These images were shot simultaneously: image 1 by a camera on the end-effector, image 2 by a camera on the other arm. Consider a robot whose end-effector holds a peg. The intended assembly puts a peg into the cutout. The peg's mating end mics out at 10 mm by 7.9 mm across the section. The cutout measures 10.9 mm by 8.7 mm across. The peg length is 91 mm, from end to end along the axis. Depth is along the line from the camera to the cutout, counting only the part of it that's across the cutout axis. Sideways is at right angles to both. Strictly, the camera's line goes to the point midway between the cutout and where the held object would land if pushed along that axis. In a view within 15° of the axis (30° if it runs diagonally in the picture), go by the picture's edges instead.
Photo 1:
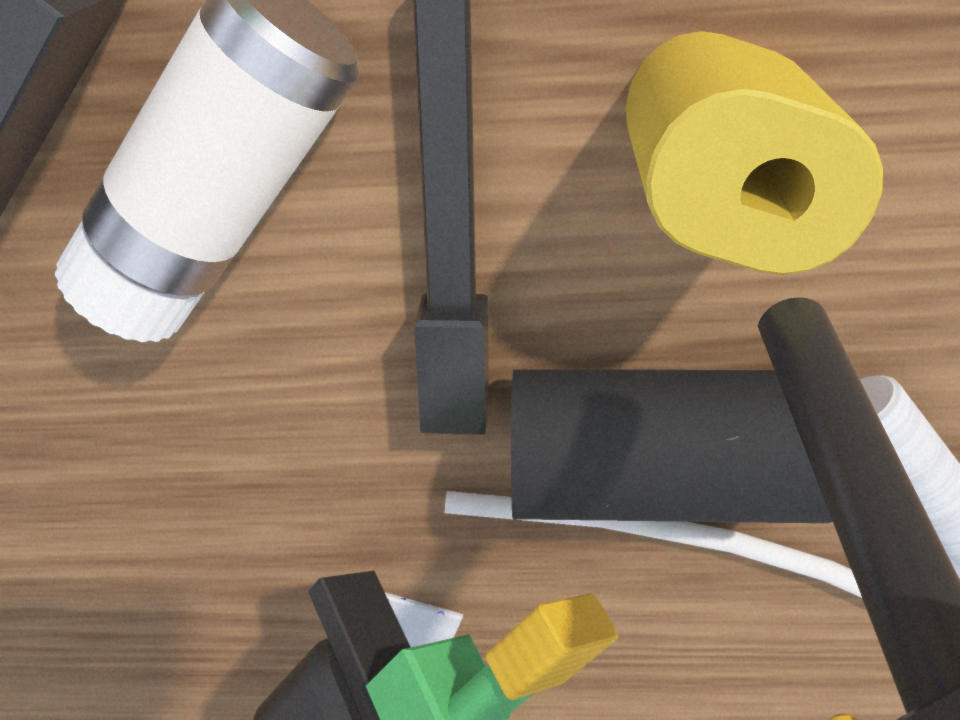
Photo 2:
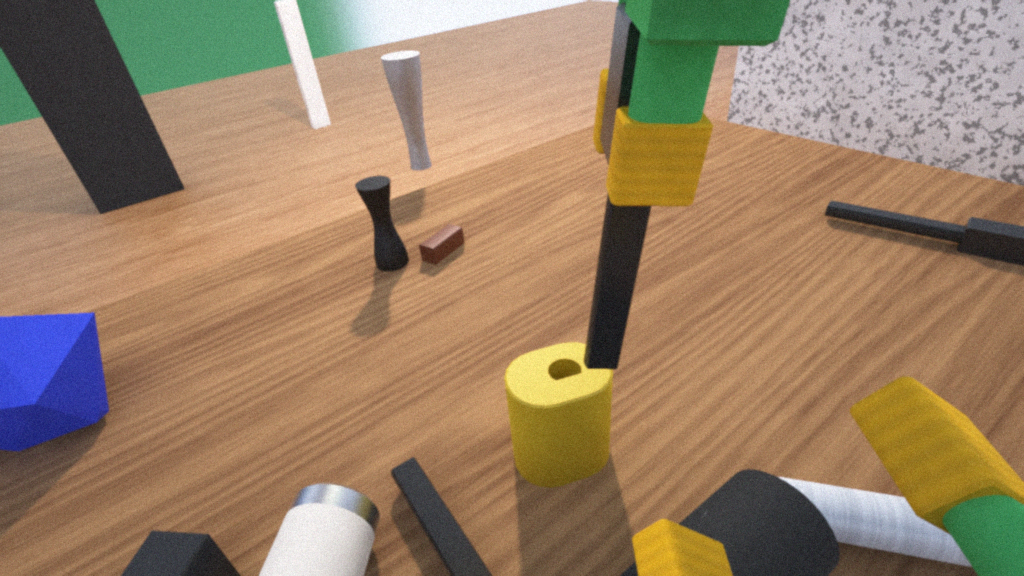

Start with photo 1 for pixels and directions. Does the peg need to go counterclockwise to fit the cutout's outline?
Yes
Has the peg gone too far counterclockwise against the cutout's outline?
No
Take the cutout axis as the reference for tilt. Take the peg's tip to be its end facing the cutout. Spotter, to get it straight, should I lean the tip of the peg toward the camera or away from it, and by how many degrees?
Away from the camera, 6°
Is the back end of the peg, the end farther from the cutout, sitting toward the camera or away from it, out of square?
Away from it
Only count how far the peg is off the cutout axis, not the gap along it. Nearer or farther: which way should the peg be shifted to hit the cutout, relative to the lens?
Nearer
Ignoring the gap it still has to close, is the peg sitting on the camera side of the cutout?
No
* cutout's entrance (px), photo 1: (777, 193)
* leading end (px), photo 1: (792, 326)
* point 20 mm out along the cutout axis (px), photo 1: (811, 247)
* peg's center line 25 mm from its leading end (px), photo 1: (843, 442)
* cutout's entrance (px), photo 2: (564, 370)
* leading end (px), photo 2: (601, 361)
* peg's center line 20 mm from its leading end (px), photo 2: (610, 309)
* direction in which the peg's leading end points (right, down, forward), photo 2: [0.00, 0.77, 0.63]
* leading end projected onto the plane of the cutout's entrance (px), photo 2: (600, 395)
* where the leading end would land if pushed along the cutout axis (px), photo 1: (771, 284)
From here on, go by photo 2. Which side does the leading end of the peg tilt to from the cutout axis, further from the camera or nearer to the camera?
further
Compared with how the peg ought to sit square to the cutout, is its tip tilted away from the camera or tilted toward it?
Away from the camera
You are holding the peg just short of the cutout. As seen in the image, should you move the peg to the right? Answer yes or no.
No
